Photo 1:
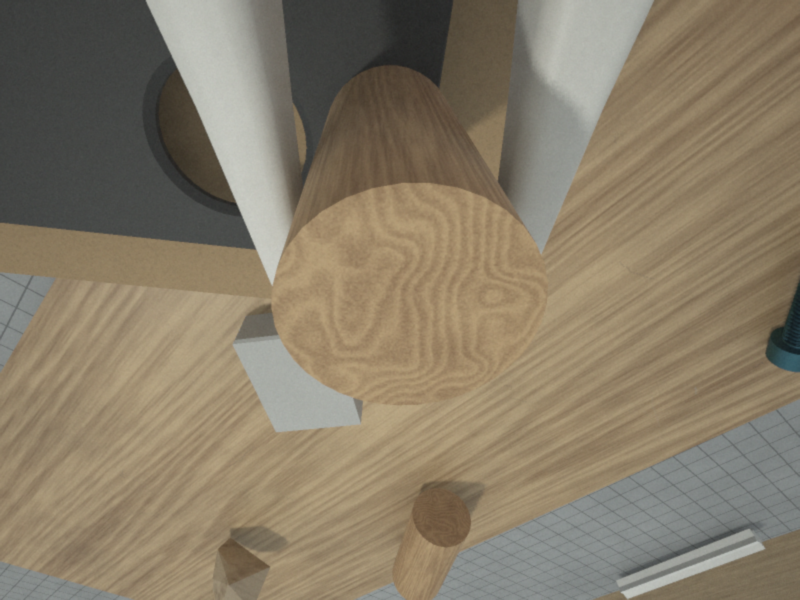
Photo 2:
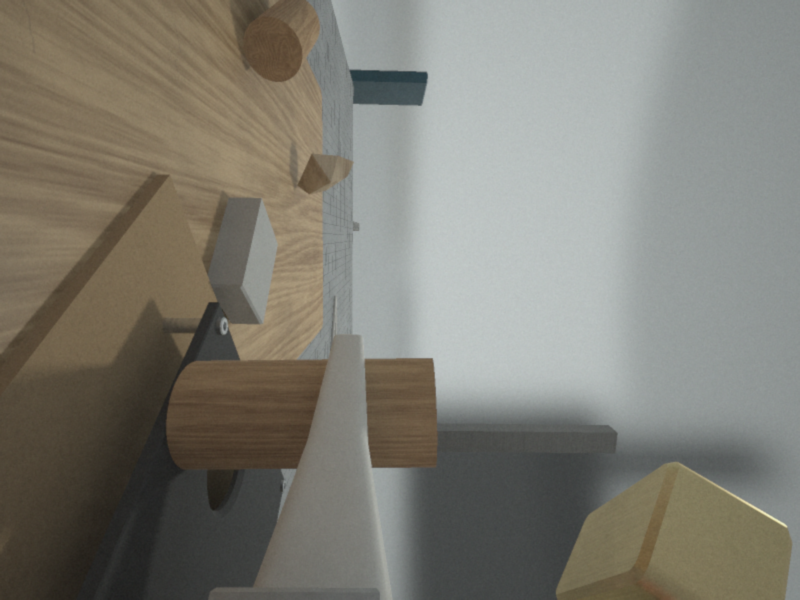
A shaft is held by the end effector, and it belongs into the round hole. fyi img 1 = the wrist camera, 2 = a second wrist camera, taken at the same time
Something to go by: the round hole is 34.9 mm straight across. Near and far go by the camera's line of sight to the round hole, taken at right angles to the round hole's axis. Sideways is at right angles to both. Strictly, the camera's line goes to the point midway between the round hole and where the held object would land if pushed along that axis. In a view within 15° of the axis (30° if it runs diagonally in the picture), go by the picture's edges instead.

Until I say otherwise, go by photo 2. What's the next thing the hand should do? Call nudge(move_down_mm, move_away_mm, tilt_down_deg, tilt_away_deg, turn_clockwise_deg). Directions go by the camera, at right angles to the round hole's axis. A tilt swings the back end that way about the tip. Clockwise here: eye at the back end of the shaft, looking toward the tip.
nudge(12.5, 35.5, 1, 3, 0)
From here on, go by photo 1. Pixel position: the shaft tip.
(390, 136)
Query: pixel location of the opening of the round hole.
(230, 140)
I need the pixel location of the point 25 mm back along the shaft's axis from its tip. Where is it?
(394, 175)
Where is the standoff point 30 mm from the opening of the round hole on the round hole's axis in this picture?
(177, 189)
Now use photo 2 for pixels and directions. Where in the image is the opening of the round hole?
(230, 456)
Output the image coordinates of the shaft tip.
(195, 413)
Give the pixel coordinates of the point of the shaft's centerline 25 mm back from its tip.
(284, 412)
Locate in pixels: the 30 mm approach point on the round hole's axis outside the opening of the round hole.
(316, 456)
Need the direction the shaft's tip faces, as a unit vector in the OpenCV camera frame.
[-1.00, 0.02, 0.02]
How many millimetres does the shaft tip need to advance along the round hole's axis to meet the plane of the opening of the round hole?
1 mm
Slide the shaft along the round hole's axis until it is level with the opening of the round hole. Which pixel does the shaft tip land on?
(192, 413)
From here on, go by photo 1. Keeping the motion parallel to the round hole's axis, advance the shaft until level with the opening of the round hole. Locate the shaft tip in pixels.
(390, 135)
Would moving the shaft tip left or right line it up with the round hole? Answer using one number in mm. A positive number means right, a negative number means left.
-30
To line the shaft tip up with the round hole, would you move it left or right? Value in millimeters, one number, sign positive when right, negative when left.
-30
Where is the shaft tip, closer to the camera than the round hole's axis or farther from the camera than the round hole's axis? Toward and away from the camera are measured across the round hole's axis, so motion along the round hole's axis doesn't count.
Closer
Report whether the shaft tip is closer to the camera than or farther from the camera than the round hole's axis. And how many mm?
23 mm closer
